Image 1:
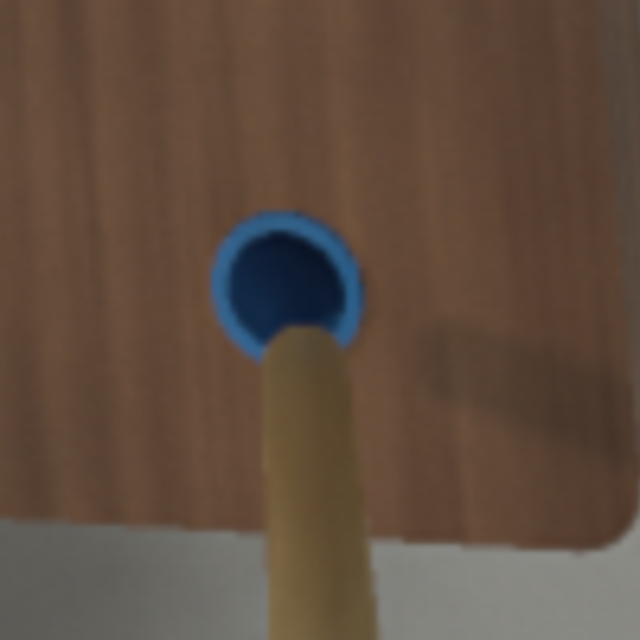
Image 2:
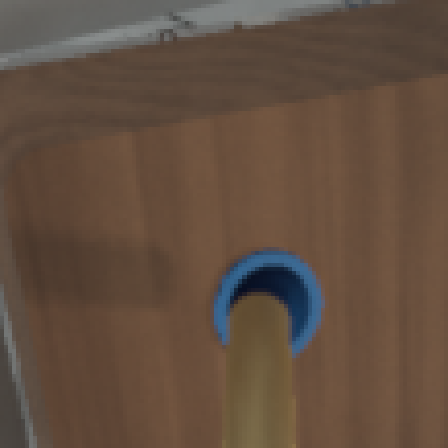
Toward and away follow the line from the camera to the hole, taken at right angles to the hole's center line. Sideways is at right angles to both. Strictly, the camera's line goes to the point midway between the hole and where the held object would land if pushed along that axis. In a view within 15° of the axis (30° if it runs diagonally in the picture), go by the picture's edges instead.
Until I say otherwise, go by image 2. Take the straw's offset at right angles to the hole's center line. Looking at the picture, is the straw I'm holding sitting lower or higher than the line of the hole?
higher
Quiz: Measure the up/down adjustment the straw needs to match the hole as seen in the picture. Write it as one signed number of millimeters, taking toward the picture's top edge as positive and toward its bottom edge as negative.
-2.4 mm
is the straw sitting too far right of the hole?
no
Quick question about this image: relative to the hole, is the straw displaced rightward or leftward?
It's displaced leftward.
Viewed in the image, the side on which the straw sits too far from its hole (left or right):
Left
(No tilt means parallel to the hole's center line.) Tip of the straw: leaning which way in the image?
Right
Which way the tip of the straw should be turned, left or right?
It should be turned to the left.
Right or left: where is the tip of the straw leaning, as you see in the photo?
right
